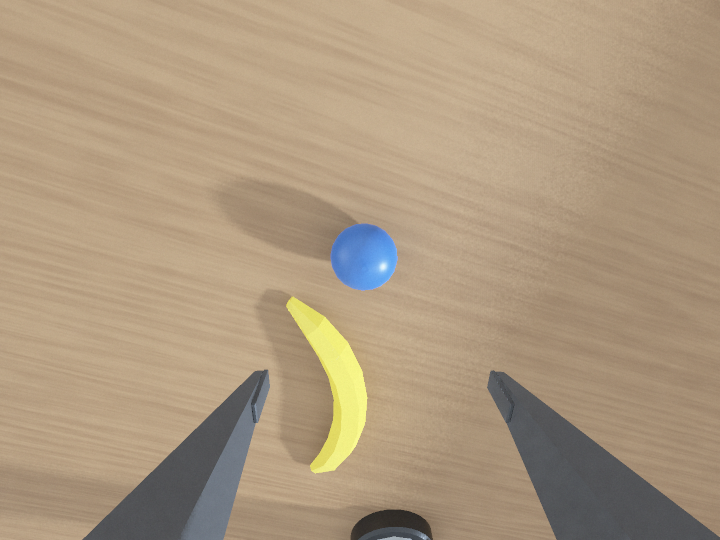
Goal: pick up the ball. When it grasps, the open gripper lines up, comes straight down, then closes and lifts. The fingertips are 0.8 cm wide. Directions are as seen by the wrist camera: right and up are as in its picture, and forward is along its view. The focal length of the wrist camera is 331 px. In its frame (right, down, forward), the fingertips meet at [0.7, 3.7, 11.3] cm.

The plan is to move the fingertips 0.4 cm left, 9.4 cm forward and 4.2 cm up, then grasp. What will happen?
It slips out of the fingers as they lift.

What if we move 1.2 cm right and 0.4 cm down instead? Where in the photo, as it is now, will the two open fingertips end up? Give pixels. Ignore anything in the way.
[305, 390] and [523, 391]

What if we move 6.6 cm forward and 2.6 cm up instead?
[303, 290] and [441, 291]

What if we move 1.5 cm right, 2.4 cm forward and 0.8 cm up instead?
[321, 339] and [501, 340]

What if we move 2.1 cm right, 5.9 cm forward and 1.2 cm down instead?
[340, 364] and [483, 364]
